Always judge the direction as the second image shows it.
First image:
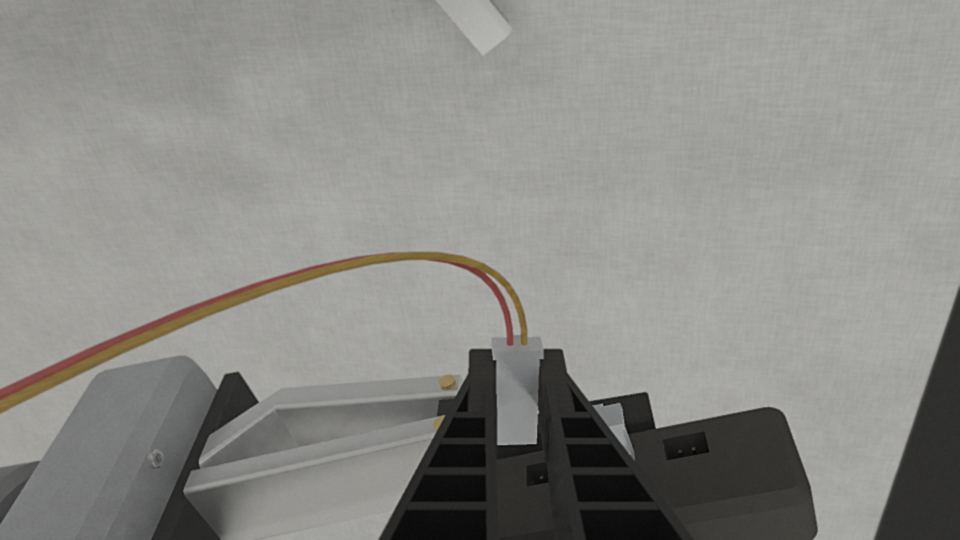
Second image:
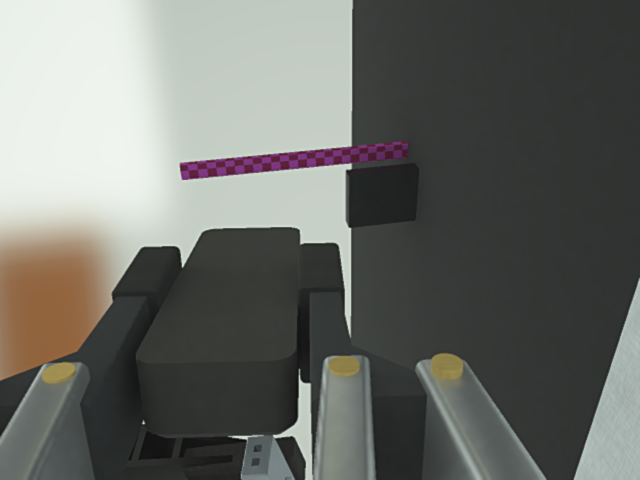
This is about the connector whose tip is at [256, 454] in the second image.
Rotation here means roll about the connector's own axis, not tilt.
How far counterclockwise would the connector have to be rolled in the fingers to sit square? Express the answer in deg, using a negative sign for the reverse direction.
2
